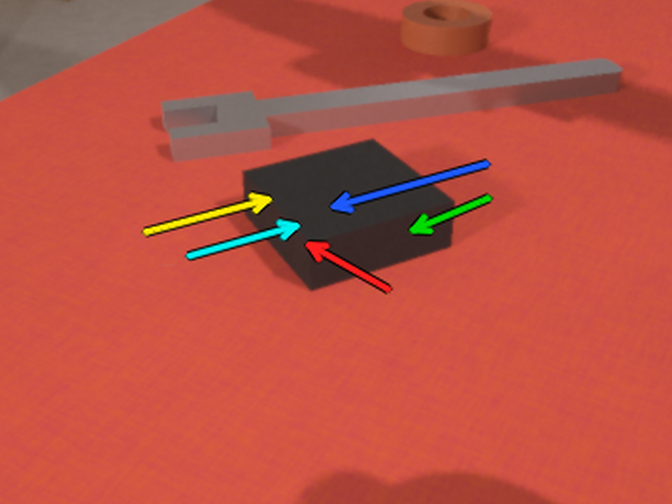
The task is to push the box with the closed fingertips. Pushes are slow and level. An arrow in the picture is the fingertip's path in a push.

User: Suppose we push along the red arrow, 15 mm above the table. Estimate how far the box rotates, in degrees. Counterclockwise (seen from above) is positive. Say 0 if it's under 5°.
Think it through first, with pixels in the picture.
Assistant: The push goes from [388, 289] to [309, 244].
In the picture, it goes mostly left.
The center of mass is at [344, 208]. Projected to the push's height, it's at [344, 202].
The push's line passes below the center of mass.
Pushing left, below the center of mass, turns it clockwise.
Answer: -20
